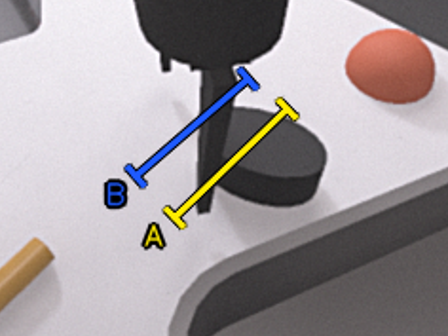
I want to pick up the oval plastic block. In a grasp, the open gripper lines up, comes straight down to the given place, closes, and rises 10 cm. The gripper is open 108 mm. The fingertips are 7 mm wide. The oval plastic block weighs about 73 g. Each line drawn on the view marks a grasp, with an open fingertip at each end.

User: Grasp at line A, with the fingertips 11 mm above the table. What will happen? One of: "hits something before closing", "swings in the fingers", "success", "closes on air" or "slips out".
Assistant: success
